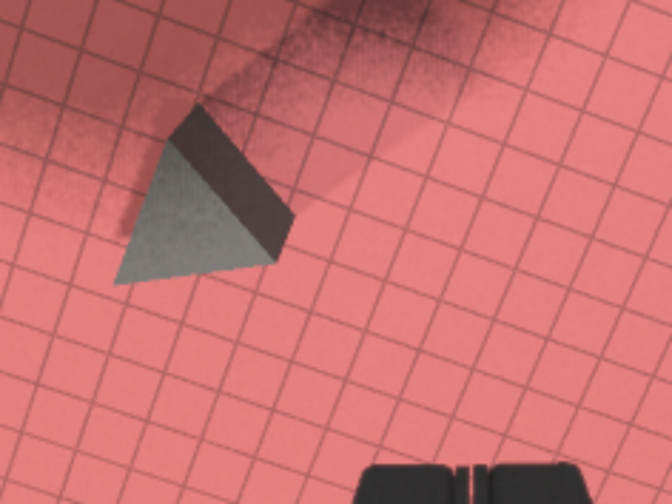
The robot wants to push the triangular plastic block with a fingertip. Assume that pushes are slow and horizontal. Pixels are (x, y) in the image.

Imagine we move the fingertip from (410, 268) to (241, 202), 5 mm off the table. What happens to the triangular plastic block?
It slides along with almost no turn.
